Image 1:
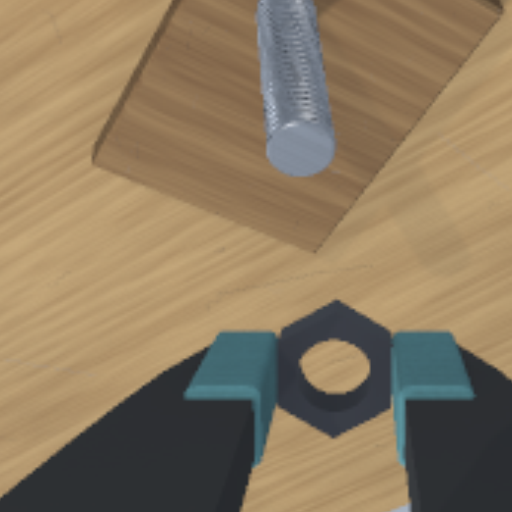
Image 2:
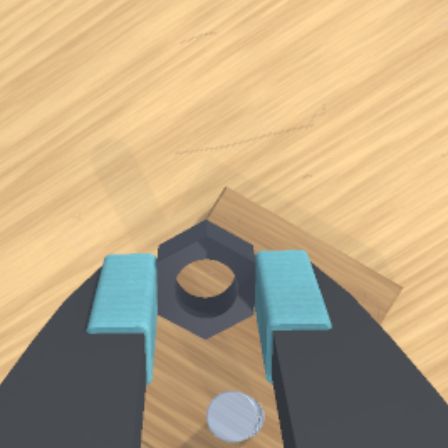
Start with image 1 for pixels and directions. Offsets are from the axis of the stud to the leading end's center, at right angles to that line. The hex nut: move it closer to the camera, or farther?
Closer
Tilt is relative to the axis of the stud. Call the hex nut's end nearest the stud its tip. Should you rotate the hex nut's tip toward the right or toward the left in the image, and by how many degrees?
Toward the left, 3°
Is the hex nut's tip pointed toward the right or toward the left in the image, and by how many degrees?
Toward the right, 3°
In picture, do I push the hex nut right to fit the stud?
No
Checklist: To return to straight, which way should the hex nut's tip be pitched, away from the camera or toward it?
The tip should be pitched 33° toward the camera.
